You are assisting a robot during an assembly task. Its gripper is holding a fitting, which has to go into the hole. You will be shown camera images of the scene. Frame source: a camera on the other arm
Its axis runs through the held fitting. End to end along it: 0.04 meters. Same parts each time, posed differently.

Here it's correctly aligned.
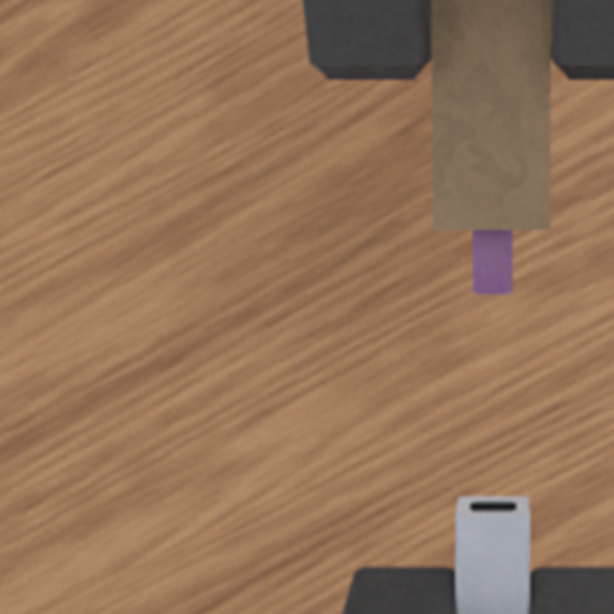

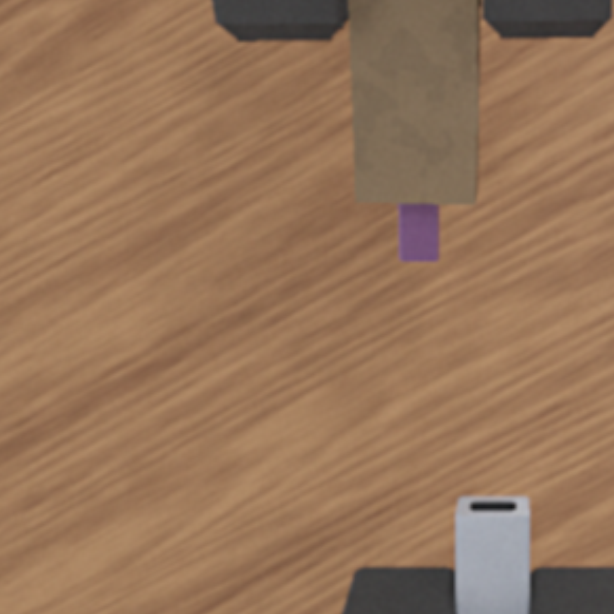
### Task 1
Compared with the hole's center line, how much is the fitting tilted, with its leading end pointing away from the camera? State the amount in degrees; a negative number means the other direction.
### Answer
14

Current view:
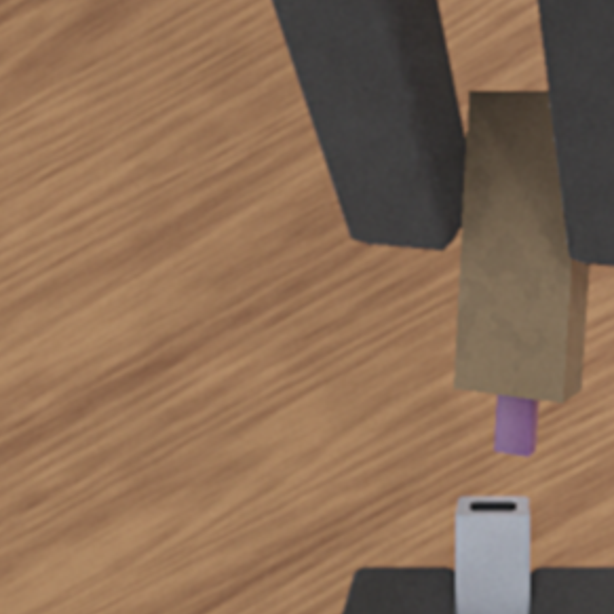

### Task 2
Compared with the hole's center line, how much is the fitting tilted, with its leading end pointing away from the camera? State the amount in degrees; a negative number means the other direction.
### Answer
1

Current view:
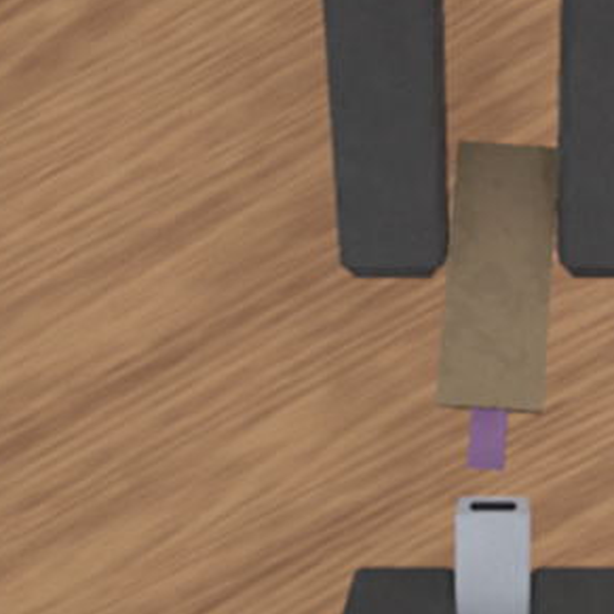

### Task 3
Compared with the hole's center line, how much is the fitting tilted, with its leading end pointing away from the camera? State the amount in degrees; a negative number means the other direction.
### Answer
-16

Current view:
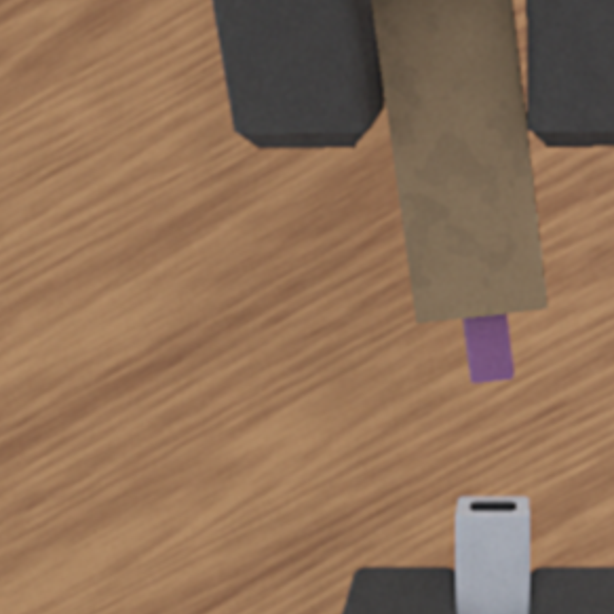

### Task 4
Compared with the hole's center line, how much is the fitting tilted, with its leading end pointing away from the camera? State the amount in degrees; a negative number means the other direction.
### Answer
4

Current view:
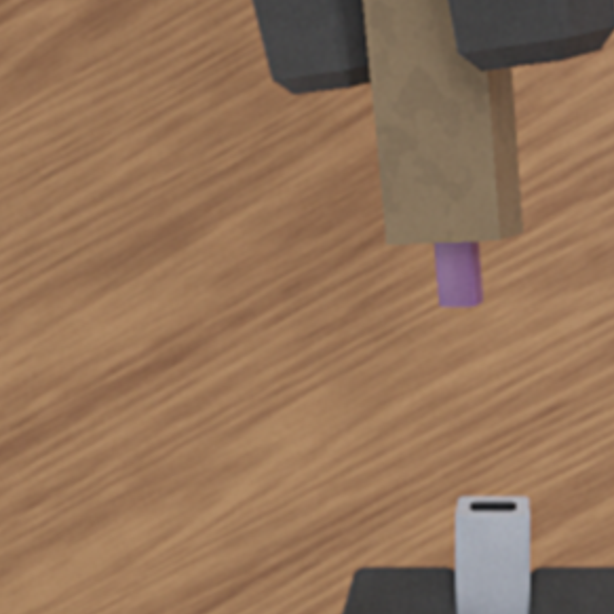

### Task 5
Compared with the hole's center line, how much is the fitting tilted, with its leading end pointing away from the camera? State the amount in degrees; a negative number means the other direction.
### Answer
4
